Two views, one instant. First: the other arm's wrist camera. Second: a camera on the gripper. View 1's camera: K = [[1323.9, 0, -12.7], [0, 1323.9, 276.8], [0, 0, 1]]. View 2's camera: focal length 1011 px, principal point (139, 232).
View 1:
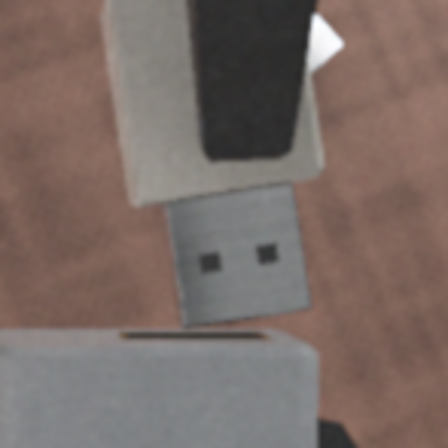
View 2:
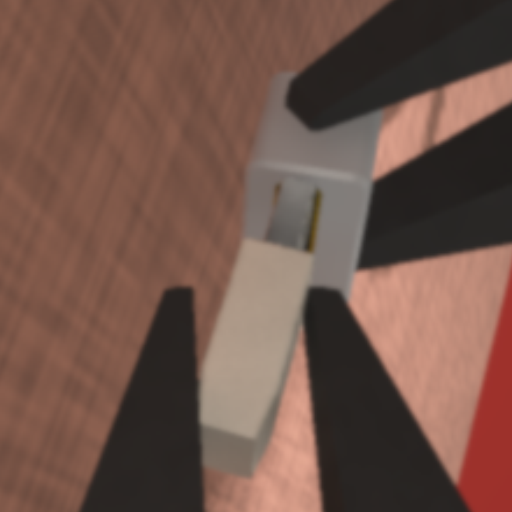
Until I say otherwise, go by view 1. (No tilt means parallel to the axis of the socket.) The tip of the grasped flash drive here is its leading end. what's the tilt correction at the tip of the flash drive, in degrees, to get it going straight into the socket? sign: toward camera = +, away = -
-2°

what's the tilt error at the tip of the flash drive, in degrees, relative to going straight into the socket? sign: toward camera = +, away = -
+2°

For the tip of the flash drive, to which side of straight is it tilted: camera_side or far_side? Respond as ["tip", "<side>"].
["tip", "camera_side"]

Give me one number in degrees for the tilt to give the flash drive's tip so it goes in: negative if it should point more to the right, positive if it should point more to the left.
+9°

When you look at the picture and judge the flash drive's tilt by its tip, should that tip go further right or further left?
The tip should go further left.

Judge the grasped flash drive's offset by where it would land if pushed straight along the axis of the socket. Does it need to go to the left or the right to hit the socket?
left
